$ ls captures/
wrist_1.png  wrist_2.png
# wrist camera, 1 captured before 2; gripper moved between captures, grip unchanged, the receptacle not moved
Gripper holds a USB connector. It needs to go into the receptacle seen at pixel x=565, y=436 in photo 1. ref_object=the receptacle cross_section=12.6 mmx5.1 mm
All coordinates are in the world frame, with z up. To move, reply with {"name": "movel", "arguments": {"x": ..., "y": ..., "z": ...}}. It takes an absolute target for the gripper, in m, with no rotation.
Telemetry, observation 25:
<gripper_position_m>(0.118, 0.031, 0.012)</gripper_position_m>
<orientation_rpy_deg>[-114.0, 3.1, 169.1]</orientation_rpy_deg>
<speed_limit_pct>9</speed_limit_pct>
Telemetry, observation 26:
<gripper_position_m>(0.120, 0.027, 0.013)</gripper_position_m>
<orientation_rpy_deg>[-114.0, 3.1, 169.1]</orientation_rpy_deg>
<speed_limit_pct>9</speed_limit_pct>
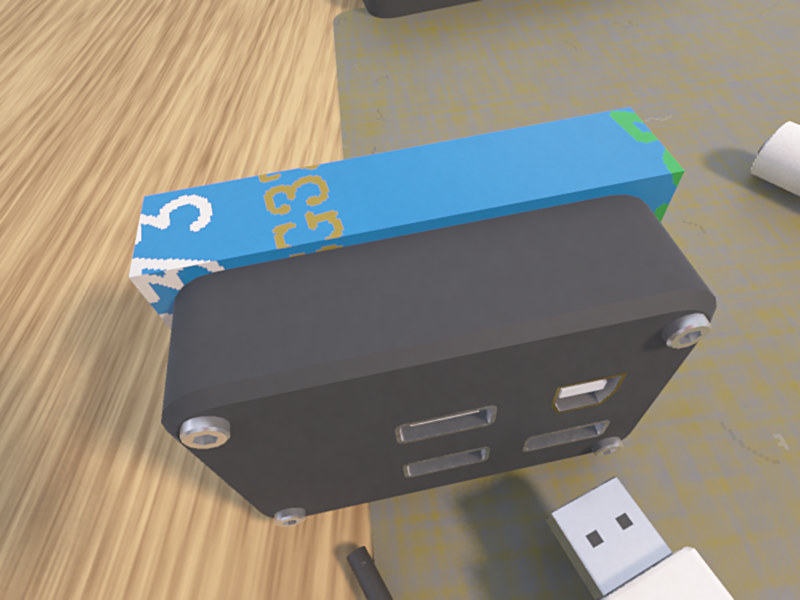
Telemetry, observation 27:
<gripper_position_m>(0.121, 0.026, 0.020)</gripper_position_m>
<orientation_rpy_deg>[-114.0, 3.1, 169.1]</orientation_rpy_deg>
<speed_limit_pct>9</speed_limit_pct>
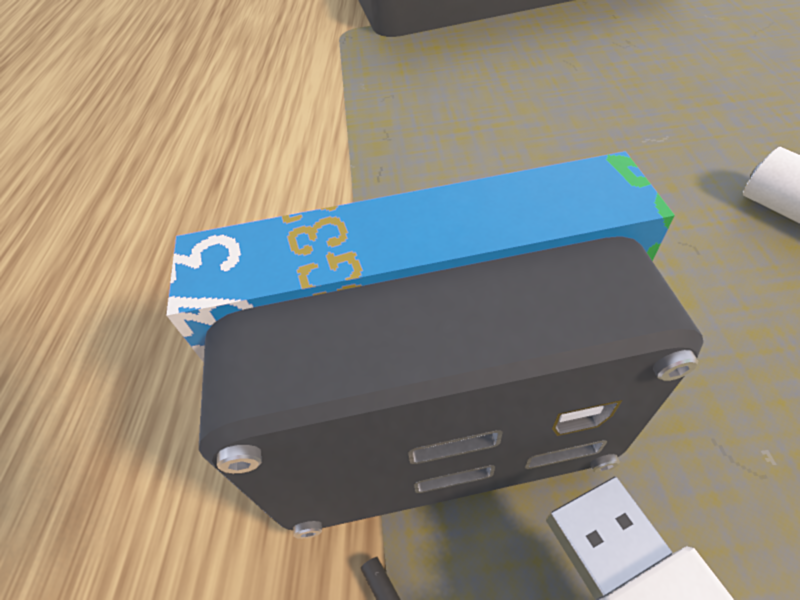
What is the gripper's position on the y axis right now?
0.026

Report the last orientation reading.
[-114.0, 3.1, 169.1]
